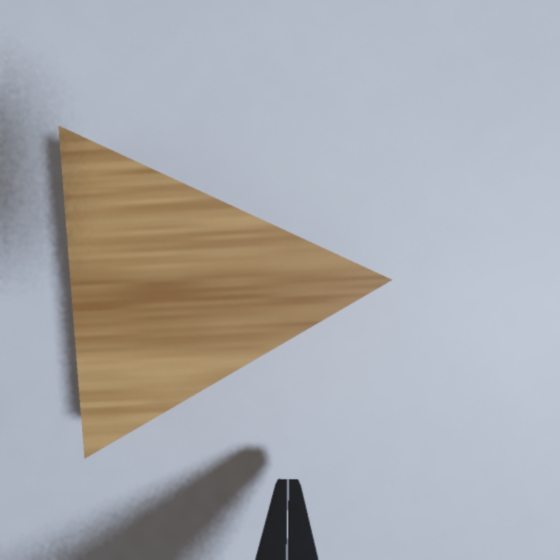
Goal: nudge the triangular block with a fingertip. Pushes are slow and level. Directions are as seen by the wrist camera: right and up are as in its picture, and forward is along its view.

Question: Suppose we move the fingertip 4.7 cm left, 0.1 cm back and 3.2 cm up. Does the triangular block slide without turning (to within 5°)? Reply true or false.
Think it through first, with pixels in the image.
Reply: The push goes from (288, 484) to (87, 349).
In the image, it goes mostly left.
The center of mass is at (187, 286).
The push's line passes below the center of mass.
Pushing left, below the center of mass, turns it clockwise.
Answer: false

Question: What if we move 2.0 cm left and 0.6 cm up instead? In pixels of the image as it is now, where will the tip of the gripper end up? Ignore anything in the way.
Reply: (204, 459)
